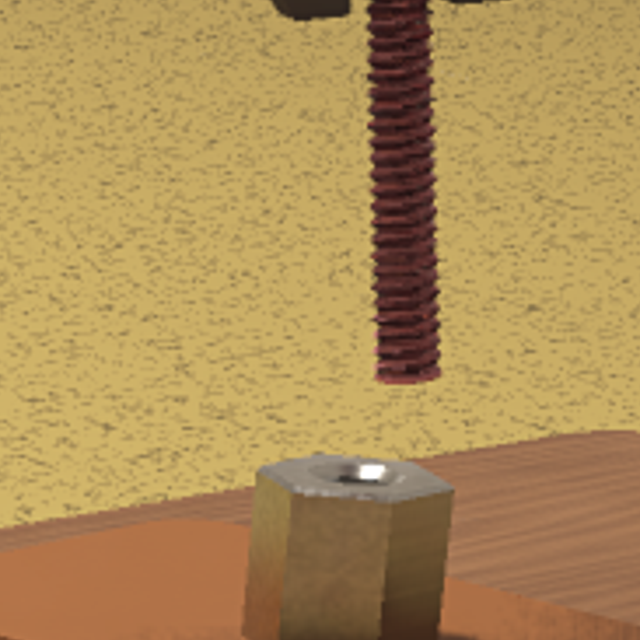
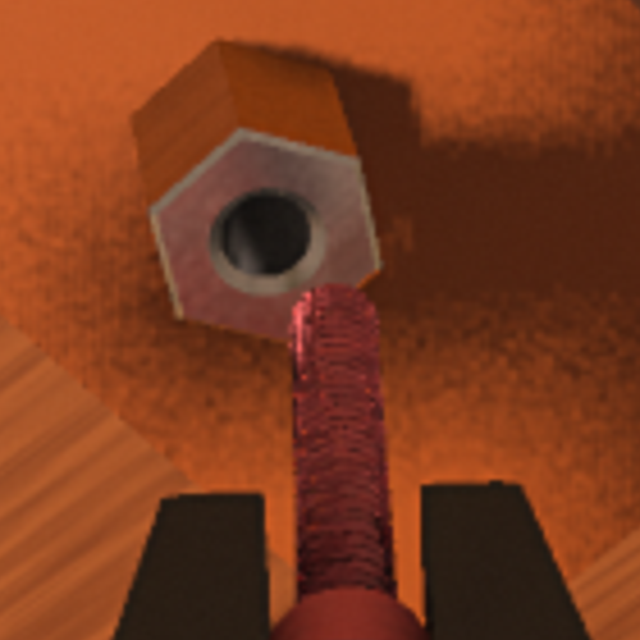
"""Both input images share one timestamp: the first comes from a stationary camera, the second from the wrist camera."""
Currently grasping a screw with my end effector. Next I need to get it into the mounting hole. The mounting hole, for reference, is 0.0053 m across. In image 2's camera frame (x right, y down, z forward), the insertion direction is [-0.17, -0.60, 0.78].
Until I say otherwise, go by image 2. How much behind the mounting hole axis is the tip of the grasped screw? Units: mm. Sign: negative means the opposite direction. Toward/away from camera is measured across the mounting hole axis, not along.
2

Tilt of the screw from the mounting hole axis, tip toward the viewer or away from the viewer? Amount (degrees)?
Away, 3.5°

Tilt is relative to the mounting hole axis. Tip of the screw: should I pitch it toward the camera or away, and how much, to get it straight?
Toward, 3.5°

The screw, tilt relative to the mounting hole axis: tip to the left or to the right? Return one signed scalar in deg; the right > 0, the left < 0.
6.2

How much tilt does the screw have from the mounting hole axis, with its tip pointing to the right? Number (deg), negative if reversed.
6.2

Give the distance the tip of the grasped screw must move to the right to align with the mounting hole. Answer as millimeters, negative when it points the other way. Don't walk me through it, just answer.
-2
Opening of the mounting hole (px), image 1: (355,474)
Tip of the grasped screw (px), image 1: (408,378)
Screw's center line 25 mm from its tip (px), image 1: (399,27)
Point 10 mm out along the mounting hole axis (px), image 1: (368,338)
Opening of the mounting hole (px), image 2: (267,242)
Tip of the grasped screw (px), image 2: (334,320)
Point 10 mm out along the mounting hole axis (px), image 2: (289,325)
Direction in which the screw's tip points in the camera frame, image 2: [-0.05, -0.58, 0.81]
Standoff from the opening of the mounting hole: 7 mm
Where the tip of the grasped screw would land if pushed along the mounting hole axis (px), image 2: (316,259)
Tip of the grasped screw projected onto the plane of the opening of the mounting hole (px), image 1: (397,479)
